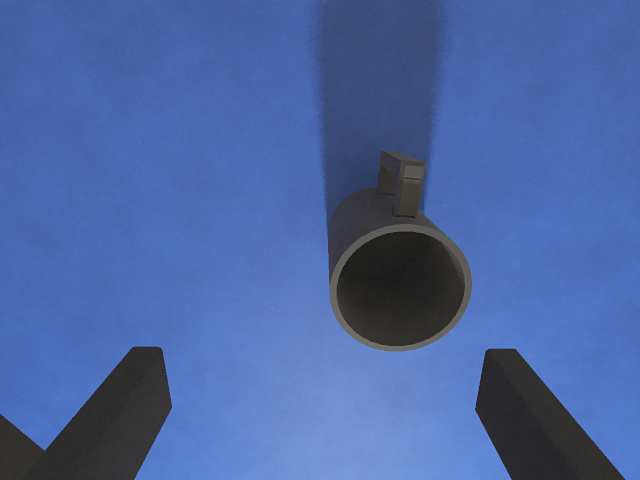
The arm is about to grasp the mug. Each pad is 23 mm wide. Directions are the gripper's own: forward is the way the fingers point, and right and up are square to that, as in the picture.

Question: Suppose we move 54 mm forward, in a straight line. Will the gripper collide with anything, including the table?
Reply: No.
